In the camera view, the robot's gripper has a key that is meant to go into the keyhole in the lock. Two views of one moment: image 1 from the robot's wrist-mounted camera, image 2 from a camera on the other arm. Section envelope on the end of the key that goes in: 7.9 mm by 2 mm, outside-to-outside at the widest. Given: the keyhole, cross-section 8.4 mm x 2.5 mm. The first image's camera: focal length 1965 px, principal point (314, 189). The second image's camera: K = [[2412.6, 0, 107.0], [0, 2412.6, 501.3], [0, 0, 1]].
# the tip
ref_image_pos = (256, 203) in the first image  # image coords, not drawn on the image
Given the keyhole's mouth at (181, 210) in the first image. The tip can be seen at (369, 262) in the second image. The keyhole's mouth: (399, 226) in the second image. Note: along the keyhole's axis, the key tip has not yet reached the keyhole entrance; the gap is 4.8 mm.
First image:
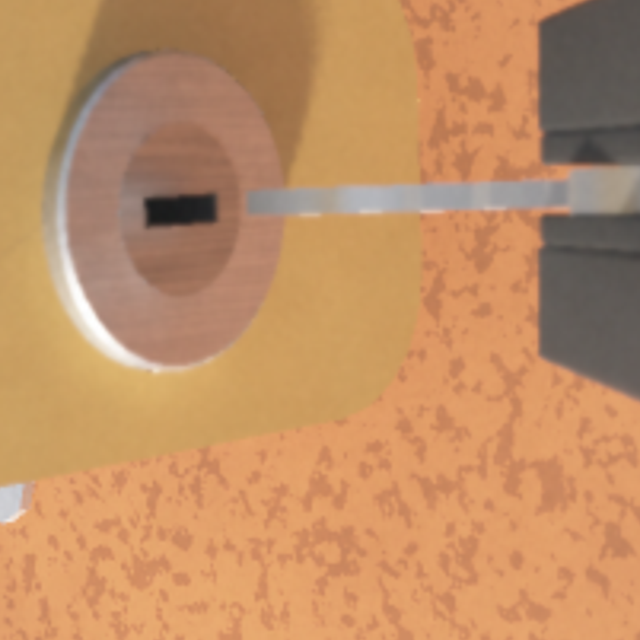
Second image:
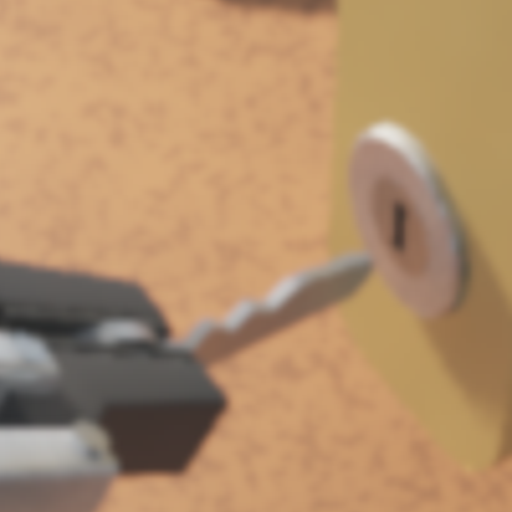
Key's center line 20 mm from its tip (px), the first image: (466, 196)
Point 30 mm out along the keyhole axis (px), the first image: (485, 213)
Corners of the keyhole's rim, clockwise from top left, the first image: (143, 197), (217, 192), (218, 223), (144, 228)
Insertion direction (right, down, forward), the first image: [-0.76, 0.00, 0.65]
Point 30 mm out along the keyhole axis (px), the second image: (198, 310)
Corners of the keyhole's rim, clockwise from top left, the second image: (396, 196), (406, 208), (403, 256), (392, 244)
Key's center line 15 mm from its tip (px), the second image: (271, 310)
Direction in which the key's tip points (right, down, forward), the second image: [0.86, -0.44, 0.25]
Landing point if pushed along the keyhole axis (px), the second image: (400, 249)
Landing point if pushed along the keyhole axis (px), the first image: (213, 202)
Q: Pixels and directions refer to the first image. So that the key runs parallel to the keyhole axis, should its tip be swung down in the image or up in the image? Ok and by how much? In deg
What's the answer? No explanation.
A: 2 deg up
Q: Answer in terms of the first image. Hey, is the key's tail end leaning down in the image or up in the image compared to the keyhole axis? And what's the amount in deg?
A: 2 deg up
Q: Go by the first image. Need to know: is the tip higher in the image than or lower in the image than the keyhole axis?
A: Higher
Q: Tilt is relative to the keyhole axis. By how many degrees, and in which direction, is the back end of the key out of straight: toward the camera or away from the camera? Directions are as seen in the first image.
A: 3°, away from the camera
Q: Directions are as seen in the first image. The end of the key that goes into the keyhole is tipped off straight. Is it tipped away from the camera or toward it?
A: toward
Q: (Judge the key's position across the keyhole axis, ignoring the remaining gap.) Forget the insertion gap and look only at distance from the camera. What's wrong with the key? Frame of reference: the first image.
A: Too far from the camera.
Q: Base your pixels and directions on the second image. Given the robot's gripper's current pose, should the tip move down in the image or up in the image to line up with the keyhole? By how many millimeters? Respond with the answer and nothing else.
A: 2.8 mm up
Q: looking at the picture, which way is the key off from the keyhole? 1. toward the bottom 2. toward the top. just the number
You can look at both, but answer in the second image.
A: 1
